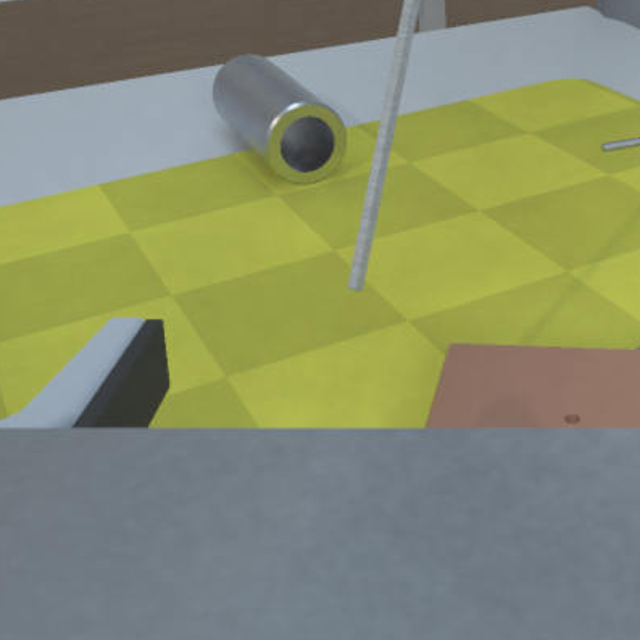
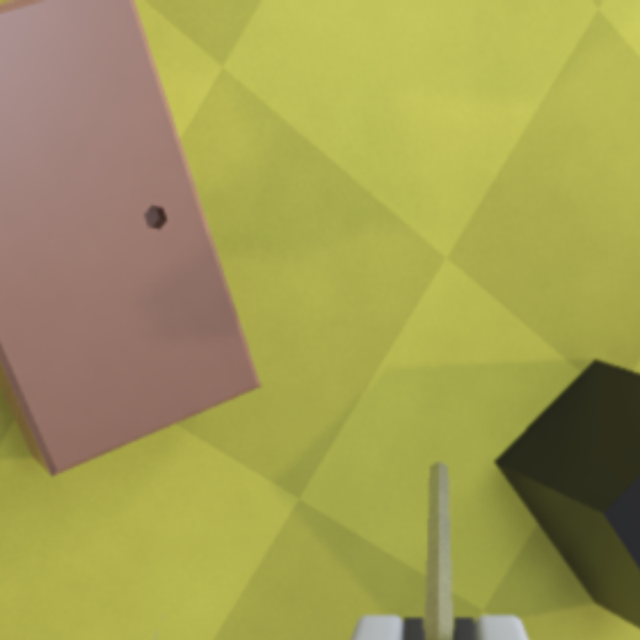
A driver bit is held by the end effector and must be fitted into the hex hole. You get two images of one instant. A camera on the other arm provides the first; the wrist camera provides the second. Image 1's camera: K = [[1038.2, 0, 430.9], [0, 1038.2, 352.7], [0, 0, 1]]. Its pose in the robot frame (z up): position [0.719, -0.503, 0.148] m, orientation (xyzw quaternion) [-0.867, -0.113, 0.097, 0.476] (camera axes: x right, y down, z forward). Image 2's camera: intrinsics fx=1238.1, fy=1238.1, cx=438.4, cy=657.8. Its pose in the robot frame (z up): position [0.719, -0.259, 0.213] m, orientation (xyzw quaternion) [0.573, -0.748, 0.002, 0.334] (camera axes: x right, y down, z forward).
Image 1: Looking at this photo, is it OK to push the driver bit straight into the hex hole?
No. Tilt the driver bit's back end 14.5° to the left and 26.9° nearer to the camera, pivoting on its tip. Twist it 16.0° anticlockwise, as seen from its back end. Move the driver bit 43 mm to the right and 11 mm further from the camera. Then push it straight in.
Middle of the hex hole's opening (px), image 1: (572, 418)
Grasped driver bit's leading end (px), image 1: (354, 290)
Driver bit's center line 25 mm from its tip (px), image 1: (380, 160)
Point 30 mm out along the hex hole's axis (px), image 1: (573, 298)
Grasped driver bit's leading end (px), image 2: (438, 471)
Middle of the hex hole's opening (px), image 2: (155, 217)
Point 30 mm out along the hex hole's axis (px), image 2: (226, 239)
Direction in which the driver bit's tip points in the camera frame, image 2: [0.00, -0.40, 0.92]
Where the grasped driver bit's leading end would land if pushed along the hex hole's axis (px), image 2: (325, 412)
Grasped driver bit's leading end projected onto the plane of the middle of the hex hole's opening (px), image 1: (373, 458)
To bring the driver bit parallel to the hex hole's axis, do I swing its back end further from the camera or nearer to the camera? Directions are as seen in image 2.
Further
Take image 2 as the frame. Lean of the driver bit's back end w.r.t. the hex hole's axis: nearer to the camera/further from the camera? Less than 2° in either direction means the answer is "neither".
Nearer
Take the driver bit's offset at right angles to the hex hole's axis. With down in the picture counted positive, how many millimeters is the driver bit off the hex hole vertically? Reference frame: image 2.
18 mm
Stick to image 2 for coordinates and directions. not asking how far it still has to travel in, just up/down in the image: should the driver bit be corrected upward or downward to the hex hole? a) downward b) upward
b
